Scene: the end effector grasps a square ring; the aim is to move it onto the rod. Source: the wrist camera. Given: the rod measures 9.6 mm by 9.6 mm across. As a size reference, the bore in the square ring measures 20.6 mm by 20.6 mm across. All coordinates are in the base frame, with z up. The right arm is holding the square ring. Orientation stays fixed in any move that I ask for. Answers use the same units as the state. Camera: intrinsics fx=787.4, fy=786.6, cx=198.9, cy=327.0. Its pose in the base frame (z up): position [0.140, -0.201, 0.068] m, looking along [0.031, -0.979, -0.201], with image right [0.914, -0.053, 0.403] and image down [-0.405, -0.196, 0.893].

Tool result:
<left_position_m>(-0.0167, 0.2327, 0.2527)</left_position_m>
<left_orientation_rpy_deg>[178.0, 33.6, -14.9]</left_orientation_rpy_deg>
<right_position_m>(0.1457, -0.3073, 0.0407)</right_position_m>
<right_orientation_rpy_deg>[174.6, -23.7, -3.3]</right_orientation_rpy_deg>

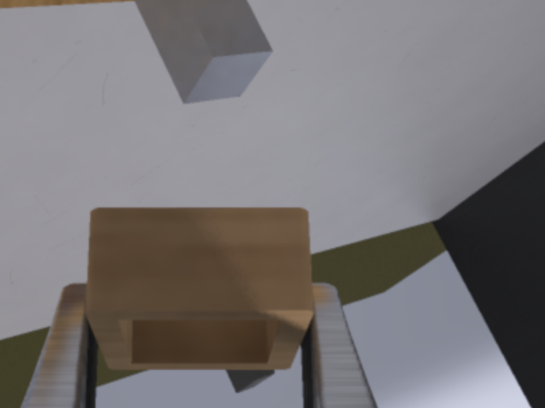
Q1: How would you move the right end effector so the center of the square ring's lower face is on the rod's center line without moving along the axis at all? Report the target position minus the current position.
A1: (0.0121, 0.0131, 0.0000)

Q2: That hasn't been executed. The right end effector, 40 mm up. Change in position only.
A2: (0.0000, 0.0000, 0.0400)
